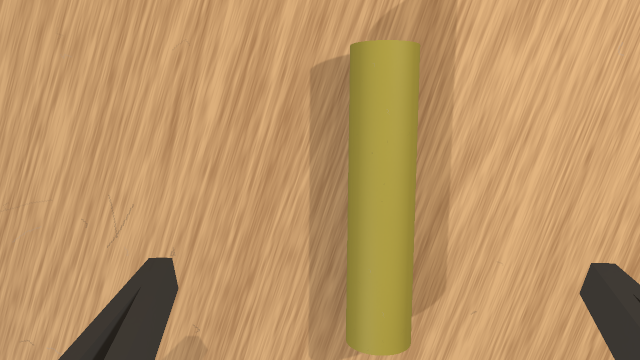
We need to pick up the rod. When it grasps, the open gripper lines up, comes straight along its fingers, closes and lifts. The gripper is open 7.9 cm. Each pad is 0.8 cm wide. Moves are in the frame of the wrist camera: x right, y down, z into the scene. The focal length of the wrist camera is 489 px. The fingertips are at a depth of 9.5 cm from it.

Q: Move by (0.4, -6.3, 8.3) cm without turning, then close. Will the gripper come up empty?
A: Yes
